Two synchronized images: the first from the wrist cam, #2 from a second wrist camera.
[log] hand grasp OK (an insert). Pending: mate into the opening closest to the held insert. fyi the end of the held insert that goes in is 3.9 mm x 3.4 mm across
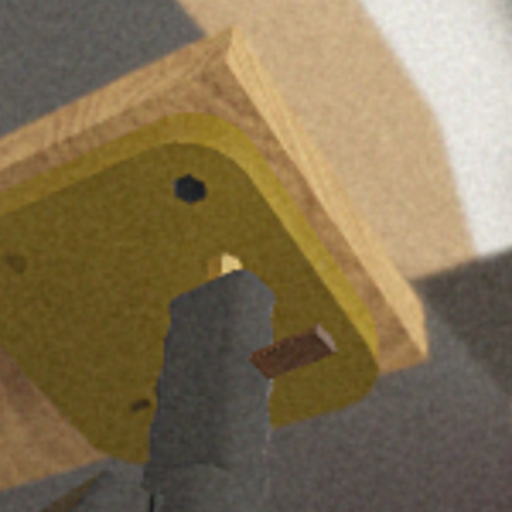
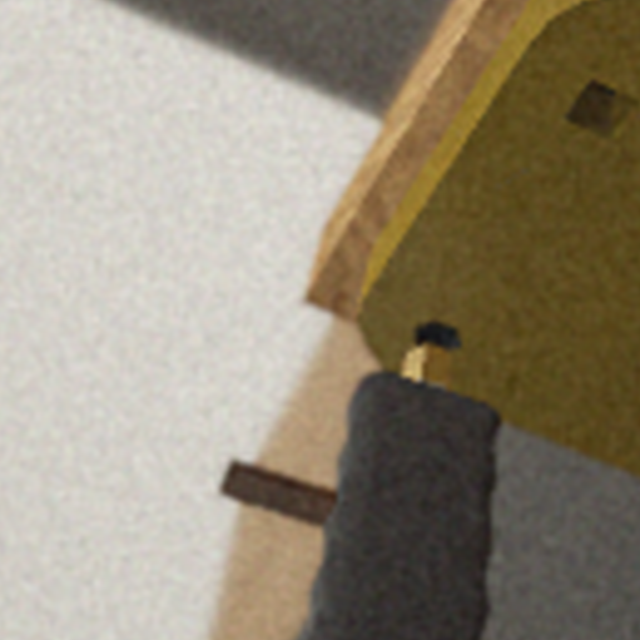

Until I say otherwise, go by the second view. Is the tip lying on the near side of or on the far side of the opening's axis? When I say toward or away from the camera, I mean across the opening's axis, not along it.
near side
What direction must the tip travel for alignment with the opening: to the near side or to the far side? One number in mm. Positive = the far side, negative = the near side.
+6
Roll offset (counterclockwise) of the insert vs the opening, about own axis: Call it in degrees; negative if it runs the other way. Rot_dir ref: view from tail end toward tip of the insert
+5.4
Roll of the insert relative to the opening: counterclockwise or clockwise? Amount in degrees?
counterclockwise, 5.4 degrees
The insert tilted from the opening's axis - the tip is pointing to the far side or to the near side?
far side
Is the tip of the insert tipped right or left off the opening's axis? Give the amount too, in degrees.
left, 1.0 degrees
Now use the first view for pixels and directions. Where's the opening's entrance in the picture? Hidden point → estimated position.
(189, 189)
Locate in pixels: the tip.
(225, 265)
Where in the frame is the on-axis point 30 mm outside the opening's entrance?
(134, 413)
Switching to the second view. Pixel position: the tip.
(430, 361)
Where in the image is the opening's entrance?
(437, 337)
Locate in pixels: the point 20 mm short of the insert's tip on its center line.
(398, 608)
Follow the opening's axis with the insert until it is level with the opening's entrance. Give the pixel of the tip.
(441, 284)
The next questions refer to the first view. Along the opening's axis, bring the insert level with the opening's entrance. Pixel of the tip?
(233, 219)
